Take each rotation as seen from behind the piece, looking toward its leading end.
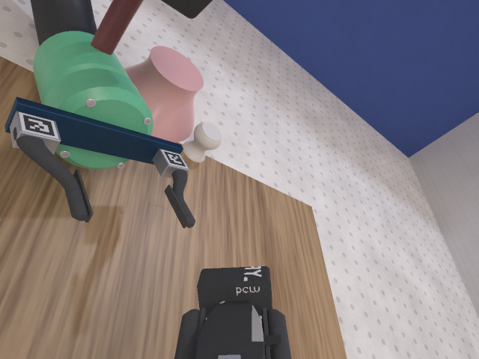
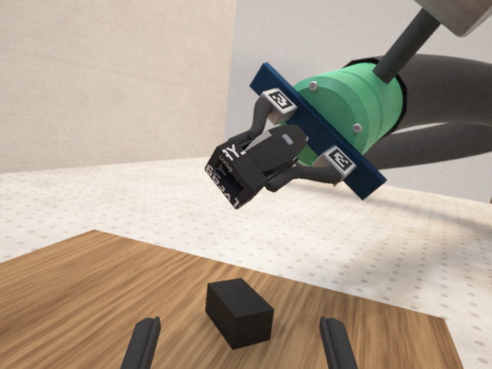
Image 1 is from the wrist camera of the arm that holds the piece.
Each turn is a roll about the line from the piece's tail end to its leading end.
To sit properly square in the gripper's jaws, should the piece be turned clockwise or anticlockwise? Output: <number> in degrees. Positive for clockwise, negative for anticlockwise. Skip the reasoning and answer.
+4
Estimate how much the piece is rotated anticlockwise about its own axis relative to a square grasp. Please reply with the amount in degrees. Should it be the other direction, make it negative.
+4
